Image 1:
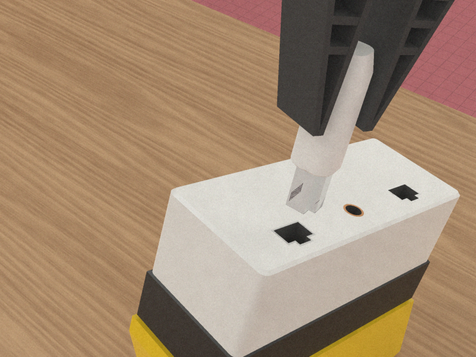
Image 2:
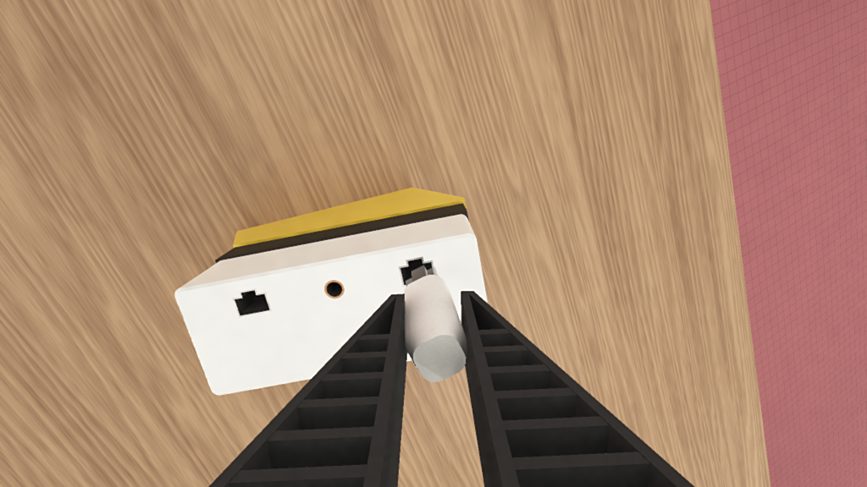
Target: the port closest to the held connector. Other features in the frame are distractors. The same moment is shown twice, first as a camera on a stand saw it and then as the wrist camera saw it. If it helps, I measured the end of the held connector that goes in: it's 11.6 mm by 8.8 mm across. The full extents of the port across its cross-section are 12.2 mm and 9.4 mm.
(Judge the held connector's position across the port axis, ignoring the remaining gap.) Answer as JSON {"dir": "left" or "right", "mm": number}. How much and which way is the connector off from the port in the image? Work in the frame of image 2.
{"dir": "right", "mm": 3}

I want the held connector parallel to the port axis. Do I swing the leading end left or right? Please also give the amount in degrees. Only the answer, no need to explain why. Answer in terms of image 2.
Right, 4°

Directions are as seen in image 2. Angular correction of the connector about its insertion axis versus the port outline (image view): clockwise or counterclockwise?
clockwise

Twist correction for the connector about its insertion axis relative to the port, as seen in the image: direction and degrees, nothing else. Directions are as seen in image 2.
clockwise 15°

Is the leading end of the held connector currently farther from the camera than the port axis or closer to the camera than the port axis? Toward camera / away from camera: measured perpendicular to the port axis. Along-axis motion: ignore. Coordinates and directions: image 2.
Closer

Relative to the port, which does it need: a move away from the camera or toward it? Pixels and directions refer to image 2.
away

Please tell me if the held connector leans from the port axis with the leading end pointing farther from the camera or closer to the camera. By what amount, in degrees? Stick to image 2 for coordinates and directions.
Farther, 1°

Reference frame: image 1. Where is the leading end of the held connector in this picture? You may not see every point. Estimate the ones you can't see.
(303, 202)

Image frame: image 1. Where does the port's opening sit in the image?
(293, 232)

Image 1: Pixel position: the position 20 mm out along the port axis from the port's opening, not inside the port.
(311, 182)

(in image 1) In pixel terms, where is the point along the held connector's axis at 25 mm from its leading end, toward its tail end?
(324, 134)

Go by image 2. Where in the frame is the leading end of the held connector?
(424, 281)

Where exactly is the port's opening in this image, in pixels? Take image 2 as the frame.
(417, 273)

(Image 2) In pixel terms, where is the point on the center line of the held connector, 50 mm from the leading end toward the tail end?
(438, 352)

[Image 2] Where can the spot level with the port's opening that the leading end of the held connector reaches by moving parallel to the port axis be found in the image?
(424, 268)

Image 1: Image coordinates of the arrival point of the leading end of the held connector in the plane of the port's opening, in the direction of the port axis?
(290, 237)

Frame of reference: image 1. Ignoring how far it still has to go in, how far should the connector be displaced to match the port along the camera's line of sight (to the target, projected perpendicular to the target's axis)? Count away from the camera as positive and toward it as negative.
+3 mm

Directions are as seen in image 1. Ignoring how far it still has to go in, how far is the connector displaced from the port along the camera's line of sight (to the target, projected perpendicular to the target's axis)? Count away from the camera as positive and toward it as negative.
-3 mm
